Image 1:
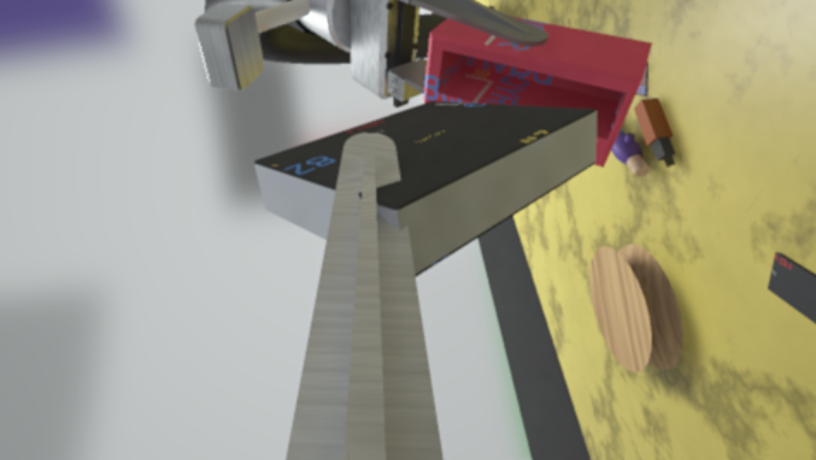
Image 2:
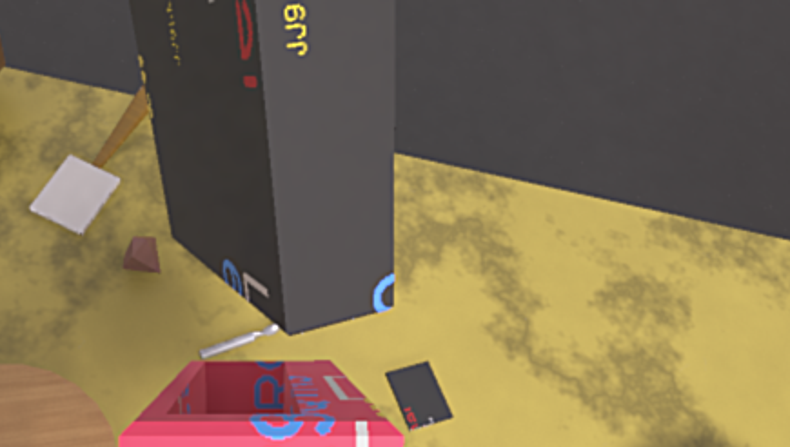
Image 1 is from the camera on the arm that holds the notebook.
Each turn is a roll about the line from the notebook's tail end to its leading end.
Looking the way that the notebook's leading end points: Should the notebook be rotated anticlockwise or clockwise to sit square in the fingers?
clockwise
